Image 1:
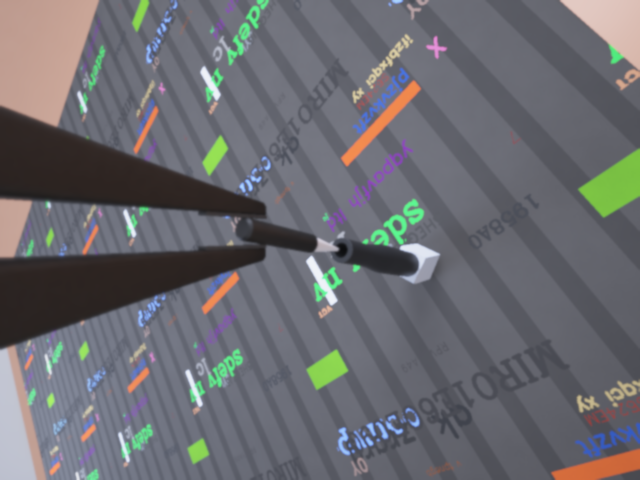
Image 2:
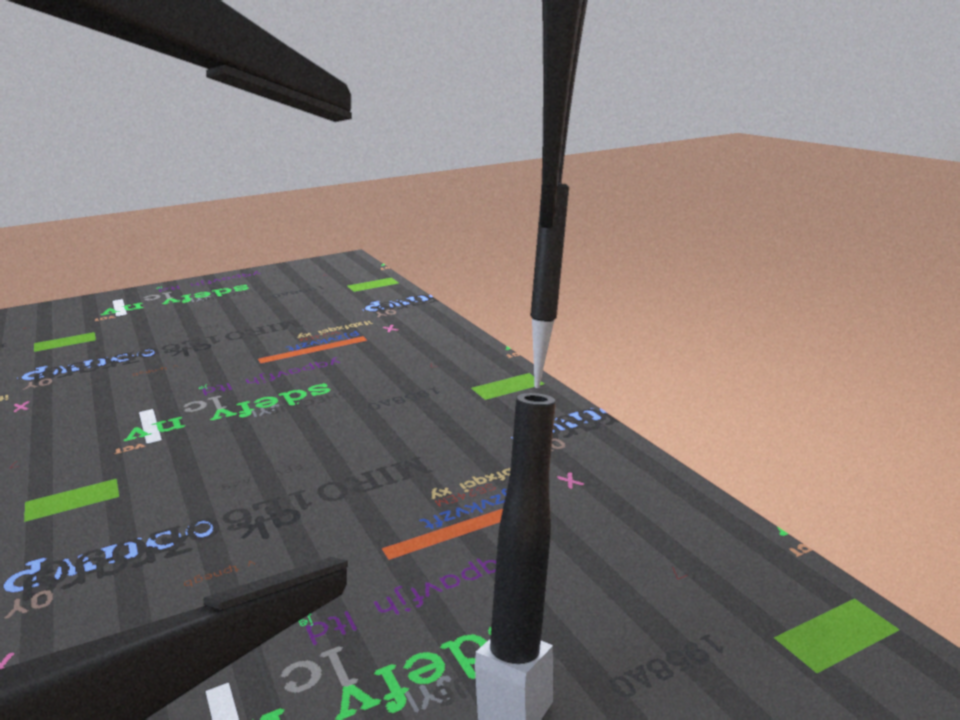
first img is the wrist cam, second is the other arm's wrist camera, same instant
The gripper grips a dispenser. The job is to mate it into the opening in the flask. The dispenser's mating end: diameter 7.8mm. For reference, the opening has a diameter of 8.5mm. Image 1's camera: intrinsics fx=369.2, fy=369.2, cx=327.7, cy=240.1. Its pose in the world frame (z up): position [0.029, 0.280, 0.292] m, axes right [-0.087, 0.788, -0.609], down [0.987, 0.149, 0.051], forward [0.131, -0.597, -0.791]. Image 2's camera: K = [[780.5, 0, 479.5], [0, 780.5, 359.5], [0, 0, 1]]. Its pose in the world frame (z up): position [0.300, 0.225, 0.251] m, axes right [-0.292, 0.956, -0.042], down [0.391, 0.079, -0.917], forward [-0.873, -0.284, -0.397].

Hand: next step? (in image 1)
It's lined up and straight, so push it straight in.
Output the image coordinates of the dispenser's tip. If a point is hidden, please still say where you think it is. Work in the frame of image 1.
(337,249)
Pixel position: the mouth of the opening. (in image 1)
(341,250)
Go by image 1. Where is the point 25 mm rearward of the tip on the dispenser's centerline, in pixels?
(310,243)
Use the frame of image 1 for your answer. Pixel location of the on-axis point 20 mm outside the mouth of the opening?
(320,245)
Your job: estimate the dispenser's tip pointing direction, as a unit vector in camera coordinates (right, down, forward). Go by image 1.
[0.53, 0.13, 0.84]
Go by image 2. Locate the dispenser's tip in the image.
(536,387)
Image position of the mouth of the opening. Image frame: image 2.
(535,398)
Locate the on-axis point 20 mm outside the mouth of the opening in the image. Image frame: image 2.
(540,343)
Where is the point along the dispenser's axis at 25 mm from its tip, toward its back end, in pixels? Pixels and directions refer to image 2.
(543,317)
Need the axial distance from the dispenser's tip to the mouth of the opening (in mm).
4.1
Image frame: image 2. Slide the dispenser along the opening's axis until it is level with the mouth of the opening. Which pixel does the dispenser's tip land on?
(536,398)
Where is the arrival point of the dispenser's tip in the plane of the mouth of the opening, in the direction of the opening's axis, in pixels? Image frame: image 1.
(341,250)
